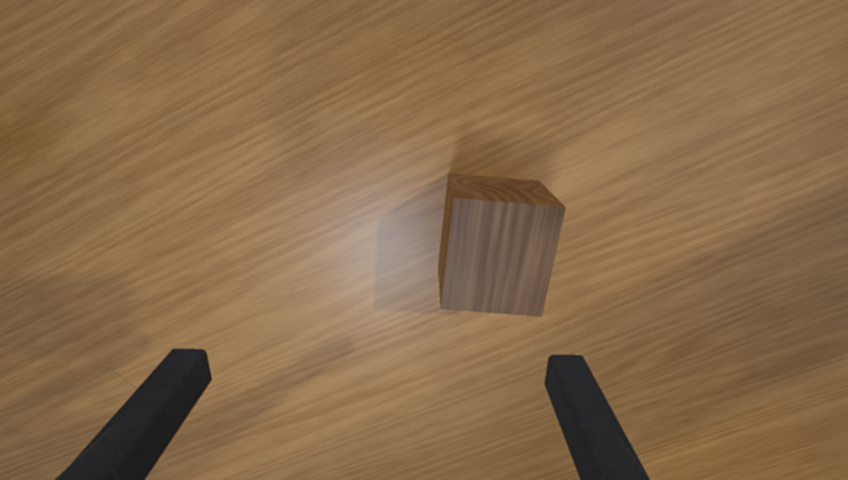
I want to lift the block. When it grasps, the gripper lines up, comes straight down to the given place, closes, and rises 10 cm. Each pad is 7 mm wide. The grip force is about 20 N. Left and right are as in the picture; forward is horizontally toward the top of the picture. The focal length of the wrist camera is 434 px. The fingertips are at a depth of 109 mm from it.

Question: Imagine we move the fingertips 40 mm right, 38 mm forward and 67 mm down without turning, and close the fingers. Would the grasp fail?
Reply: Yes
